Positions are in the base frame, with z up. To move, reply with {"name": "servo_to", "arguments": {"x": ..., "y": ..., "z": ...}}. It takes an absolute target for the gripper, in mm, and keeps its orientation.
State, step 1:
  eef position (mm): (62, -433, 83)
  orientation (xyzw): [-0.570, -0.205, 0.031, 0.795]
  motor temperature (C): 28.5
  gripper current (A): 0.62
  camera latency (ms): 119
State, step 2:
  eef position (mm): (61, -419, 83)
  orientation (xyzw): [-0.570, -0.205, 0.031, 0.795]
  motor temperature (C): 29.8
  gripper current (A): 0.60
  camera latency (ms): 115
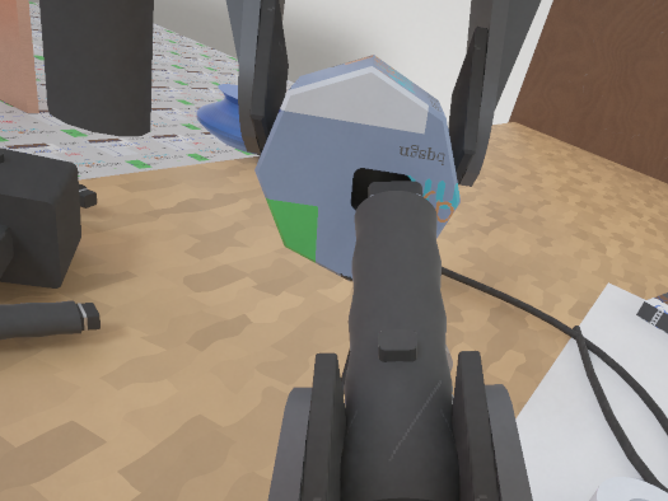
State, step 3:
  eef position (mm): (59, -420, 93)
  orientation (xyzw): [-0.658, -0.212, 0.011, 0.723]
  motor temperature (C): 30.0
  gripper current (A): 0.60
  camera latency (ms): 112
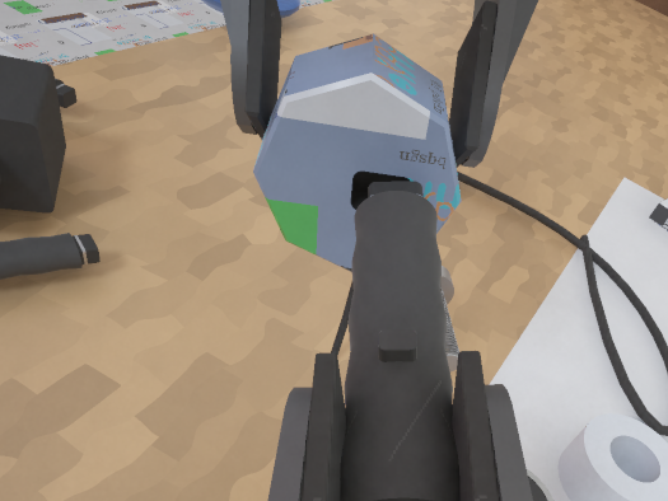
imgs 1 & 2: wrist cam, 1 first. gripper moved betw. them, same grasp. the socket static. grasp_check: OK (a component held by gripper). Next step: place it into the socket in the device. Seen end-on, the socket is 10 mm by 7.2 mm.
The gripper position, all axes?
(59, -420, 93)
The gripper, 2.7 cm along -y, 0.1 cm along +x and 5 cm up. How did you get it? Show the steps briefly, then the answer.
Now at (59, -420, 93)
Move by (1, -27, 50)
x: 59 + 1 = 60
y: -420 - 27 = -447
z: 93 + 50 = 143
Answer: {"name": "servo_to", "arguments": {"x": 60, "y": -447, "z": 143}}
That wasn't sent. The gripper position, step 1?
(62, -433, 83)
